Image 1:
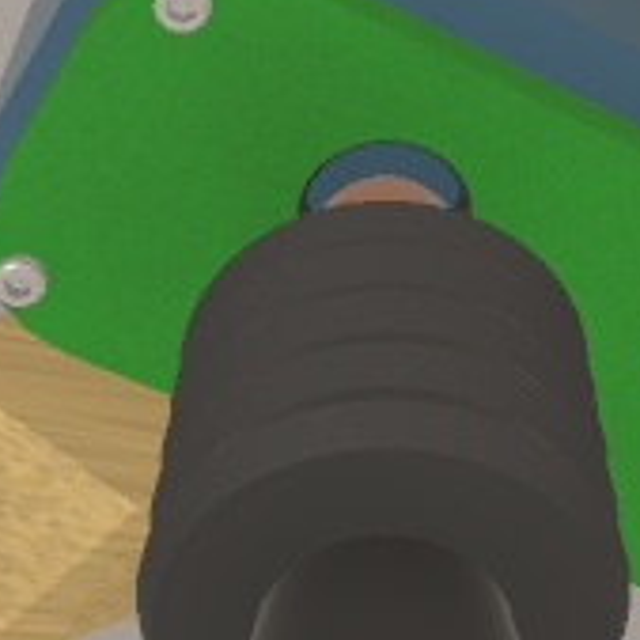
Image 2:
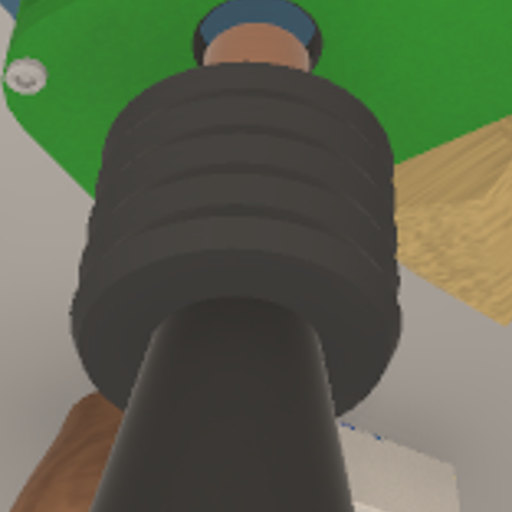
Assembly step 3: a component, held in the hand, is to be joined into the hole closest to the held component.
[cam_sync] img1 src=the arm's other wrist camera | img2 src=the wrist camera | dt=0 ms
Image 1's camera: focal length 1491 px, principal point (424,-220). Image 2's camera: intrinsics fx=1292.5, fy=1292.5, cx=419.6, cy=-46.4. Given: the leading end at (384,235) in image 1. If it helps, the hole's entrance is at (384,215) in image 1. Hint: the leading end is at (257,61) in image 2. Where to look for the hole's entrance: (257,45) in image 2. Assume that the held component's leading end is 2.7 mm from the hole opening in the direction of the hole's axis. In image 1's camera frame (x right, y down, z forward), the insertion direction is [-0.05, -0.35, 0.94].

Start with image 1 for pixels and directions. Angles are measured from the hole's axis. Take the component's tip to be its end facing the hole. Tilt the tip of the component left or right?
Left
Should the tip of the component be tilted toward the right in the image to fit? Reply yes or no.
no
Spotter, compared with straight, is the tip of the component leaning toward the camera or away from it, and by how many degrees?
Away from the camera, 2°
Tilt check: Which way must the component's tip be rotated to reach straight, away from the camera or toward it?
The tip must be rotated 2° toward the camera.
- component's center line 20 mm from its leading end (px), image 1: (384,411)
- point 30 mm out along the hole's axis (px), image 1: (398,505)
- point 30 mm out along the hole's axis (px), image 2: (257,253)
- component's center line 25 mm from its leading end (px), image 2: (244,235)
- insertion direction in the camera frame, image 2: [-0.10, -0.59, 0.80]
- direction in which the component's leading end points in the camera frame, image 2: [-0.05, -0.59, 0.80]
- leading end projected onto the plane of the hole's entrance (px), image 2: (257,46)
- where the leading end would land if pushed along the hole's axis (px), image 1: (384,215)
